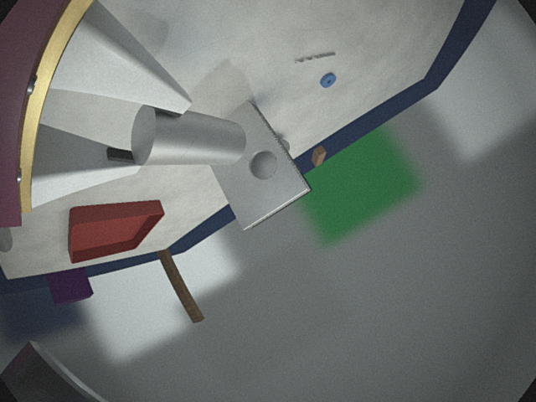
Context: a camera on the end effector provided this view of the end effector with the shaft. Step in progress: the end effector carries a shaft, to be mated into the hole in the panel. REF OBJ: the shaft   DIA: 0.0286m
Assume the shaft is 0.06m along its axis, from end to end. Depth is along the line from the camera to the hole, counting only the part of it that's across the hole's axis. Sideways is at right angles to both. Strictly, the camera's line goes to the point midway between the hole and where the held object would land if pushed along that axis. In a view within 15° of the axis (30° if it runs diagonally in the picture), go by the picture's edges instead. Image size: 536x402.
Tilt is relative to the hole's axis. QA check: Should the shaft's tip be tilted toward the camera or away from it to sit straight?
The tip should be tilted 5° away from the camera.

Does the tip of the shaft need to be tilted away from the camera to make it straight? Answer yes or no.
yes

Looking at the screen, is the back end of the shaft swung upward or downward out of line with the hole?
downward

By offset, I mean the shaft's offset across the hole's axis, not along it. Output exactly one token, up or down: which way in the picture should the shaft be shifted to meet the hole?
down

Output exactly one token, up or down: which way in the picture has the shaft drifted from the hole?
up

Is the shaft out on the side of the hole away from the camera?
No
